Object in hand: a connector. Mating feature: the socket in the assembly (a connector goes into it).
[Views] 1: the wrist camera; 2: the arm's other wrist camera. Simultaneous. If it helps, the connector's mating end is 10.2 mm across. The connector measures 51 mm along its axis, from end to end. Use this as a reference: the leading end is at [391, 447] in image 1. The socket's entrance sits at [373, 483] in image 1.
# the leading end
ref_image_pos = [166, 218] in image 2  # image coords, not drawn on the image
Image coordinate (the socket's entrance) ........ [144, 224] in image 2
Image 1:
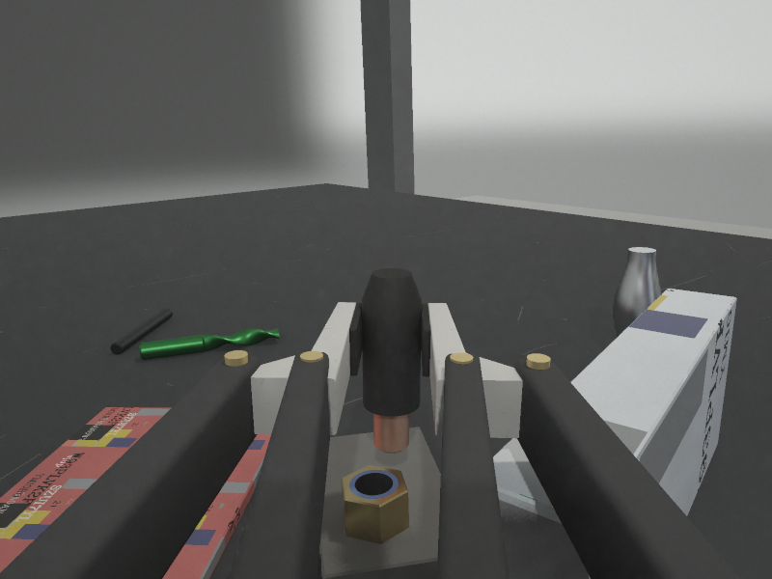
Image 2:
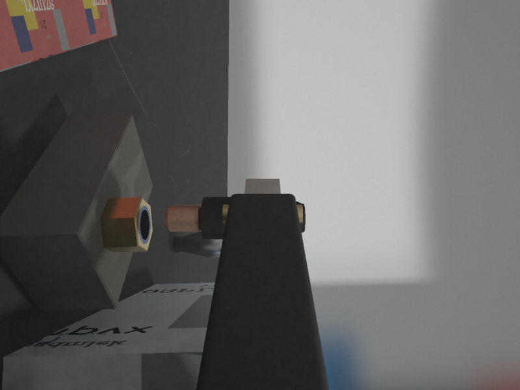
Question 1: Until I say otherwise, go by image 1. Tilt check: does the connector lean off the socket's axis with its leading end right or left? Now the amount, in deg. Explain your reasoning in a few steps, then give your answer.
Leading end at [391, 447]
50 mm back along its center line: [391, 278]
If it were straight, that would be at [385, 278]
The difference has a component of 6.4 px right
At about 3.8 px/mm, that's 6.4 / 3.8 = 1.7 mm
Its back end leans asin(1.7 / 50) = 2° that way, so its leading end points left
So: 2° left

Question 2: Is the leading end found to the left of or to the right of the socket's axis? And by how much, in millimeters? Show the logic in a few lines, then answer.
Leading end at [391, 447], socket at [373, 483]
Gap along the axis ≈ 4.7 mm
Pushed straight in, it lands at [392, 461]
Its miss has a component of 19.1 px right
Scale that way ≈ 3.57 px/mm
Offset = 19.1 / 3.57 = 5.4 mm
So: 5.4 mm right

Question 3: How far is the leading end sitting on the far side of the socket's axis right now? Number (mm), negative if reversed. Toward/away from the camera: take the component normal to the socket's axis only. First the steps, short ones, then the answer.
Image 1: leading end at [391, 447], socket at [373, 483]
Image 2: leading end at [166, 218], socket at [144, 224]
Let g be the gap along the axis, d the offset away from image 1's camera, and s the offset to the right in image 1
s ≈ 5.3 mm
In image 1 it looks 9.7 mm out along the axis: 0.83 g + 0.56 d - 0.01 s = 9.7
In image 2 it looks -2.2 mm across the axis (down is positive): -0.62 d + 0.79 s = -2.2
Solving: g = 4.8 mm, d = 10.3 mm
So: +10.3
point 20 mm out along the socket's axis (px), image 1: [370, 417]
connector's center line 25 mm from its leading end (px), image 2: [233, 218]
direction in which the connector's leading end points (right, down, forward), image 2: [-1.00, 0.00, 0.00]
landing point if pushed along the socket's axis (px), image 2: [154, 218]
